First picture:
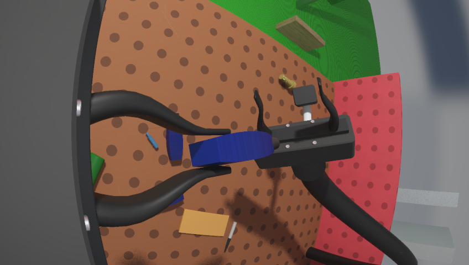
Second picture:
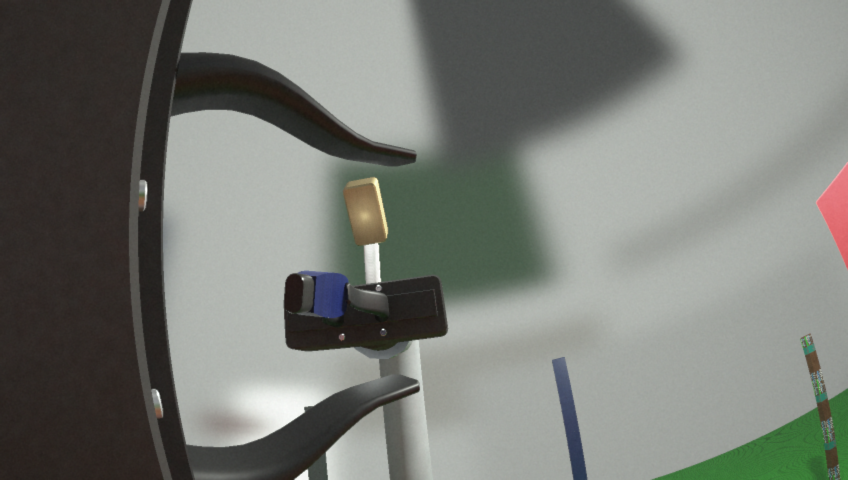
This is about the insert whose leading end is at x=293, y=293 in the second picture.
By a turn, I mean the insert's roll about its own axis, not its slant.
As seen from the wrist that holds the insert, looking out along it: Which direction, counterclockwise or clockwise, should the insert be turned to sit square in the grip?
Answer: Clockwise
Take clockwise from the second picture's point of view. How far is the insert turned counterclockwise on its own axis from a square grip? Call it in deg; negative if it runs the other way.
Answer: -12
